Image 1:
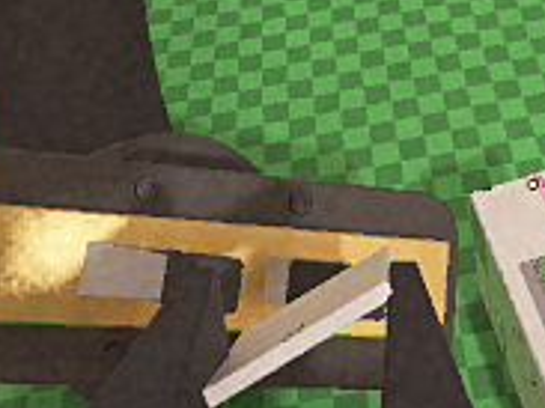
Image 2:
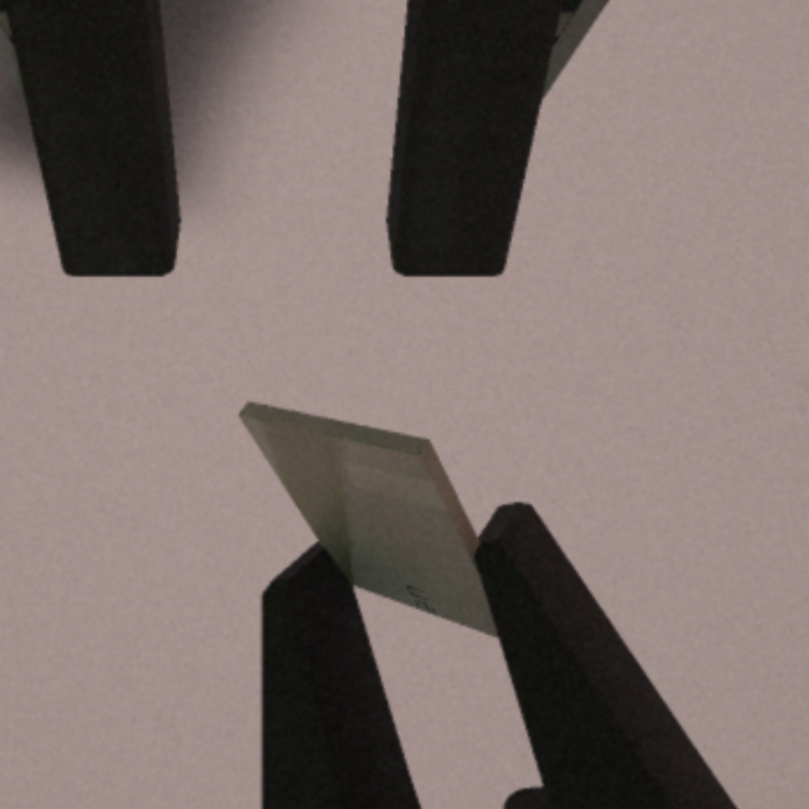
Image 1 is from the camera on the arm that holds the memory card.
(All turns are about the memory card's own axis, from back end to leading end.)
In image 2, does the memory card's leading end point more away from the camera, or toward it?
toward
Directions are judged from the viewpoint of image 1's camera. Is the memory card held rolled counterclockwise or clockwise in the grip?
counterclockwise
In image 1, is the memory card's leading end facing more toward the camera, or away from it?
away
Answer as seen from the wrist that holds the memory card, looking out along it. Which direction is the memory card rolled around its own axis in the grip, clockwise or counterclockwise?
counterclockwise
